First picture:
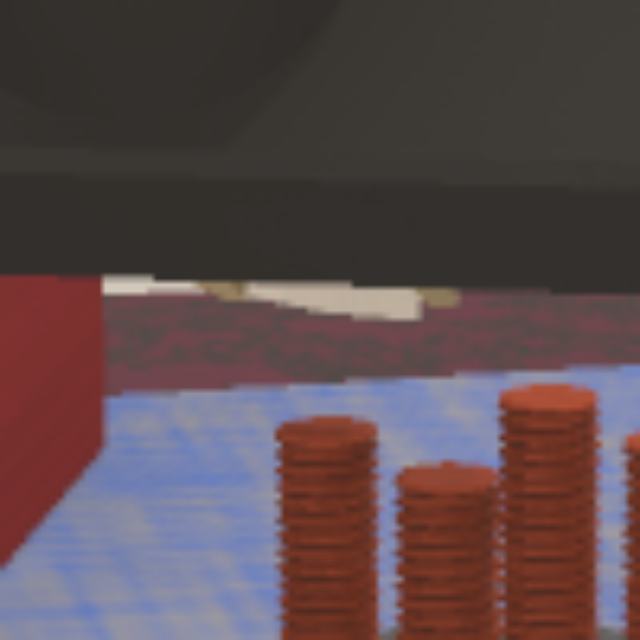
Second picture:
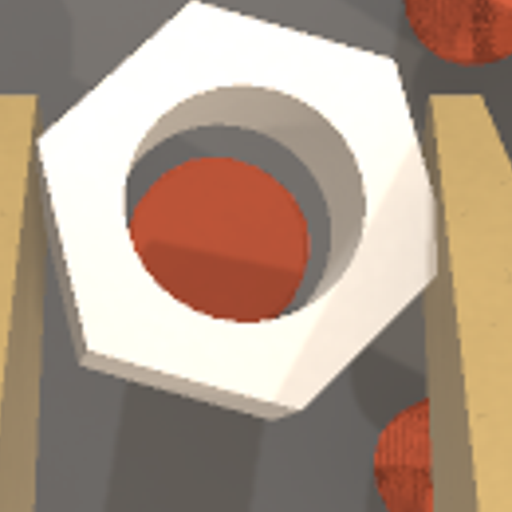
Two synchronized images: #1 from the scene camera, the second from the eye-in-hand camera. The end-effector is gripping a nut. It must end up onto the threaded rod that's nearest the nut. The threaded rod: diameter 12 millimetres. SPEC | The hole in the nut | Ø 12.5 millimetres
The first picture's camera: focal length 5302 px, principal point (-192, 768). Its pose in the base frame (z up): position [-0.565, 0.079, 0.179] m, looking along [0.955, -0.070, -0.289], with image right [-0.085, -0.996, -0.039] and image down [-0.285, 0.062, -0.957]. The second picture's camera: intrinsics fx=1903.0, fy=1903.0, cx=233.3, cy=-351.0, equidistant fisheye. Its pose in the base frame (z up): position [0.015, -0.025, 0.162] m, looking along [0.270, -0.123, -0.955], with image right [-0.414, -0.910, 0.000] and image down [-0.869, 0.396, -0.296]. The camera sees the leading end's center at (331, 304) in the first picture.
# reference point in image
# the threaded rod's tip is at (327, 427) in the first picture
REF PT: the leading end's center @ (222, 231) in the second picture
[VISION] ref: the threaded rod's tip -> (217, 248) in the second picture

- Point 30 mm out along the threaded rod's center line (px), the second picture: (211, 256)

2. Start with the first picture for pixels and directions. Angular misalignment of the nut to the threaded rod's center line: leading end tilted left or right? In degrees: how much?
9.1 deg left

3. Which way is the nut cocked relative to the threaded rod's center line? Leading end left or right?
Left
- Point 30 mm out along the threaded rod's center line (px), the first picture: (324, 165)

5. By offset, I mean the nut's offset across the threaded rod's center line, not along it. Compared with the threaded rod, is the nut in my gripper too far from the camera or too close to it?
It's too far from the camera.

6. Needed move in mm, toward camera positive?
1.0 mm
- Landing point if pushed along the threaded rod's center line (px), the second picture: (223, 230)
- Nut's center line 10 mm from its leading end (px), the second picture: (245, 203)
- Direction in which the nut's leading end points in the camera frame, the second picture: [-0.12, 0.44, 0.89]
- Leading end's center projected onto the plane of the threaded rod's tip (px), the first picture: (332, 425)

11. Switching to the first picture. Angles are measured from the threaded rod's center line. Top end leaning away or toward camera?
away

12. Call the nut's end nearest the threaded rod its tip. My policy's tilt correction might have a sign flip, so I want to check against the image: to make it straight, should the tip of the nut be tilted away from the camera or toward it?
The tip should be tilted away from the camera.

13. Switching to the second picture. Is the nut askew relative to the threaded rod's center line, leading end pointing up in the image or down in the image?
Down

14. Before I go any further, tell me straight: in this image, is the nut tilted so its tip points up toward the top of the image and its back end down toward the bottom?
No

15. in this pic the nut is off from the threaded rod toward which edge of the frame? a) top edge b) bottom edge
a
